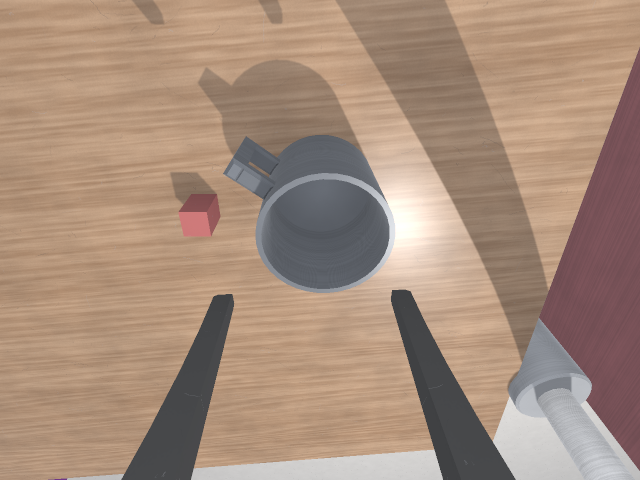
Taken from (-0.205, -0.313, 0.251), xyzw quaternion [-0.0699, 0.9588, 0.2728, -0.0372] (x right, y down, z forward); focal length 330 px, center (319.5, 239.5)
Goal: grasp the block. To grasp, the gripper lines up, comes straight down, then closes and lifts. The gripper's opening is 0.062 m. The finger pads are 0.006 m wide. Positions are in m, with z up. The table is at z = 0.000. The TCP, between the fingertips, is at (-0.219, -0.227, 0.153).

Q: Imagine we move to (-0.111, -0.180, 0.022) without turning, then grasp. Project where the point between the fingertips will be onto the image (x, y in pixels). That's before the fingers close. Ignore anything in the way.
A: (162, 214)

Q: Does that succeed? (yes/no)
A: no

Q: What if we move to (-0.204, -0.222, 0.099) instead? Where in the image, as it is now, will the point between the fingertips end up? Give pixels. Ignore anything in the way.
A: (282, 232)

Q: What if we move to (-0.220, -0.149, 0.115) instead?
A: (295, 350)

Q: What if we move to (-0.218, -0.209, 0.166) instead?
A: (303, 354)

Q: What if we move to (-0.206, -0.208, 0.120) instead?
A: (281, 278)

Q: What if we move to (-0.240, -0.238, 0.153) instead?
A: (371, 280)

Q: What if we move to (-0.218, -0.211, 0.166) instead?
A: (304, 352)
